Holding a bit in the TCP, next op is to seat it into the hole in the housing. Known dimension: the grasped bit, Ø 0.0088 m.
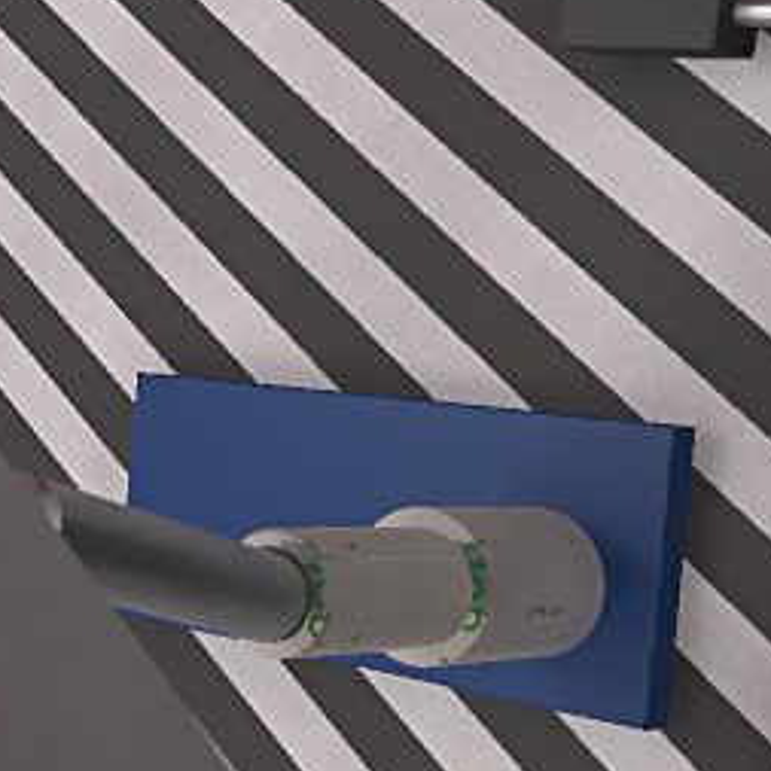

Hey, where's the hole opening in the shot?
(271, 593)
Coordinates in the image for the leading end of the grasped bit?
(270, 599)
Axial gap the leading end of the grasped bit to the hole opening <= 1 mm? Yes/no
Yes
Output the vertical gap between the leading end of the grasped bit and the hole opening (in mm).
1
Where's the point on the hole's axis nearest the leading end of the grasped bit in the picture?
(265, 594)
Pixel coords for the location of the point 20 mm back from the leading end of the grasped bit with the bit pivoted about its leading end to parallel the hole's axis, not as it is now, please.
(132, 605)
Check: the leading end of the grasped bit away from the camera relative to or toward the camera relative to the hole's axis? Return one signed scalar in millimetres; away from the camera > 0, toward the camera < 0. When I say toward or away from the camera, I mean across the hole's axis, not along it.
-1
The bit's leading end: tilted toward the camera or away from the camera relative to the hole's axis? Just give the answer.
Away
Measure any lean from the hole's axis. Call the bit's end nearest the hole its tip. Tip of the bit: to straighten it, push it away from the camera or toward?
Toward
